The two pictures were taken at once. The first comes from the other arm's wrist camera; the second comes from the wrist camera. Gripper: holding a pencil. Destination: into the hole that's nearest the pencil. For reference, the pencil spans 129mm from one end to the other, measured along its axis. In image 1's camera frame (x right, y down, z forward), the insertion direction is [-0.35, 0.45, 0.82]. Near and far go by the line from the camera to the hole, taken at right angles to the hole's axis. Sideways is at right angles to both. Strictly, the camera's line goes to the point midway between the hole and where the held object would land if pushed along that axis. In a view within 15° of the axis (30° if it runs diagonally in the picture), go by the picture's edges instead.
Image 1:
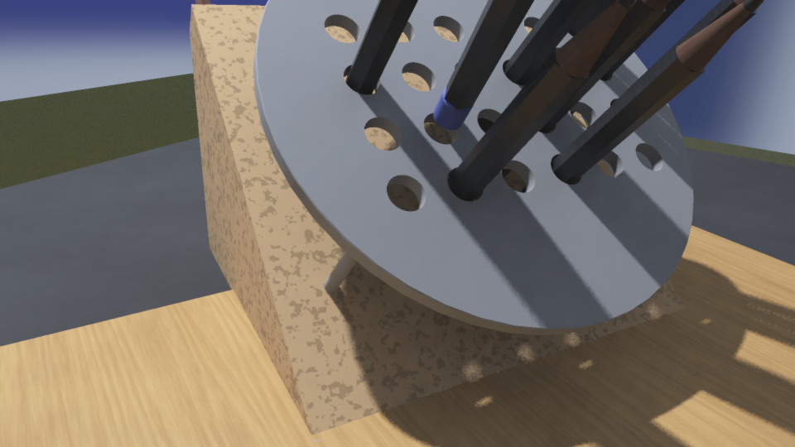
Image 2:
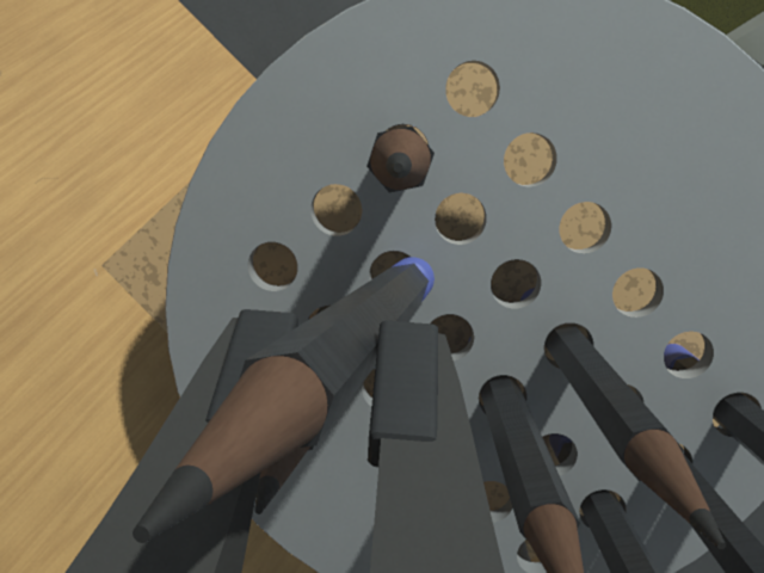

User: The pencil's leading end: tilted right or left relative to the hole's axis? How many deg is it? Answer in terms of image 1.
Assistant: right, 4.3 deg

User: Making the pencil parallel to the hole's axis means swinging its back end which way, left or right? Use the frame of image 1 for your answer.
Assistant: right

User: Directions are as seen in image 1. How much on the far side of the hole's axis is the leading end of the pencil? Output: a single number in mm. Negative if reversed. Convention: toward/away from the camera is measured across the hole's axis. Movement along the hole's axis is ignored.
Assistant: 5

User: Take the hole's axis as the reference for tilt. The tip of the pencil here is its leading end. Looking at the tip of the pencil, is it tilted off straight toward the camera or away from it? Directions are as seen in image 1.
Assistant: Away

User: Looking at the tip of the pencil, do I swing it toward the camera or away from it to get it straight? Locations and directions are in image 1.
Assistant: Toward
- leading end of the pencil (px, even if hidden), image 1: (447, 117)
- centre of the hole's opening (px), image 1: (441, 128)
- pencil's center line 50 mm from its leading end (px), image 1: (502, 14)
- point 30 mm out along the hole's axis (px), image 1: (482, 69)
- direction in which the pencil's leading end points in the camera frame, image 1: [-0.22, 0.38, 0.90]
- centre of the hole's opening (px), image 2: (394, 275)
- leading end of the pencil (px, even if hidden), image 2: (413, 278)
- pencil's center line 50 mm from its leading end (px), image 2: (378, 311)
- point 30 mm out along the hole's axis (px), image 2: (391, 305)
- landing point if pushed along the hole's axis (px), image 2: (413, 277)
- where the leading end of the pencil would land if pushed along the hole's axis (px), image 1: (446, 119)

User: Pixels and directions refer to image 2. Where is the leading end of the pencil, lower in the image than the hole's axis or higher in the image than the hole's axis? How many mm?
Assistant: lower, 1 mm
